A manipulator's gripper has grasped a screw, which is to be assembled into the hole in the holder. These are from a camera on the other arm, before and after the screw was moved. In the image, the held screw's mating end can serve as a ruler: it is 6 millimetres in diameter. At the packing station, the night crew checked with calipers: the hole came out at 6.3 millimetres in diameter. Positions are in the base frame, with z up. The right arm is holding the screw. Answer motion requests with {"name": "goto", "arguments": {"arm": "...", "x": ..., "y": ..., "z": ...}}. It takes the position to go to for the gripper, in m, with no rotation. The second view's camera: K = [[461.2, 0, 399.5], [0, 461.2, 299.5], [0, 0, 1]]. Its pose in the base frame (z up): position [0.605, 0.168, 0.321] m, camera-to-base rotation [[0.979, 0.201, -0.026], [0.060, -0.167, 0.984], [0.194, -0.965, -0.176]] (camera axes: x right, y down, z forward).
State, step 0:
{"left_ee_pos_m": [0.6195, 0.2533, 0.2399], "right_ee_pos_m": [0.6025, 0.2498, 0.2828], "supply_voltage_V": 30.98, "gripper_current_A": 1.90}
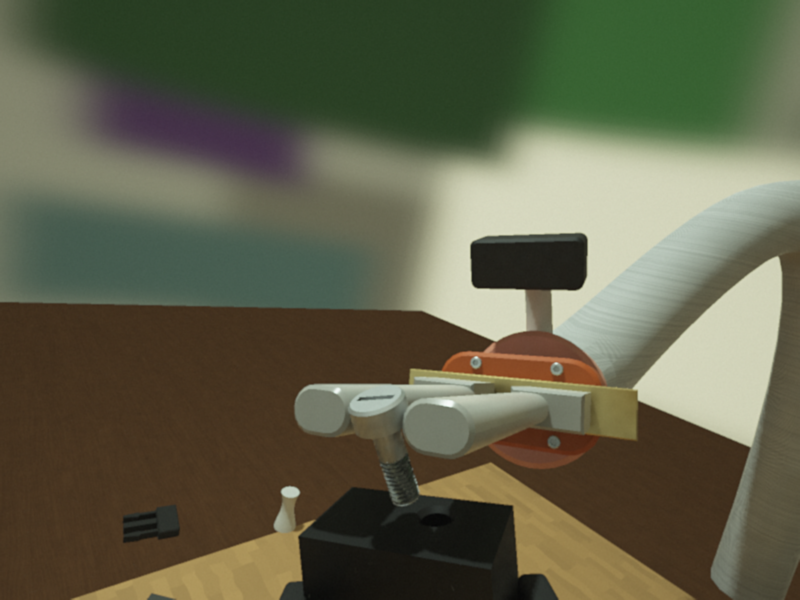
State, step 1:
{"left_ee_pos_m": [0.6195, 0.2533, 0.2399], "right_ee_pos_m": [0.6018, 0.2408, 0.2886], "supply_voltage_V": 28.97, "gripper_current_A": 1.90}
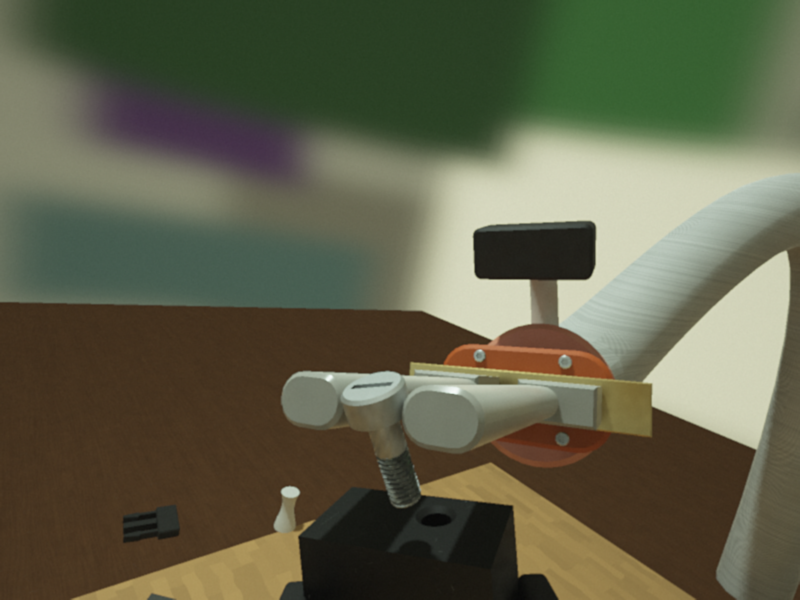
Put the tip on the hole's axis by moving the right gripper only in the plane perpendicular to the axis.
{"name": "goto", "arguments": {"arm": "right", "x": 0.6067, "y": 0.2508, "z": 0.2888}}
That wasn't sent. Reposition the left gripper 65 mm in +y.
{"name": "goto", "arguments": {"arm": "left", "x": 0.6195, "y": 0.3183, "z": 0.2399}}
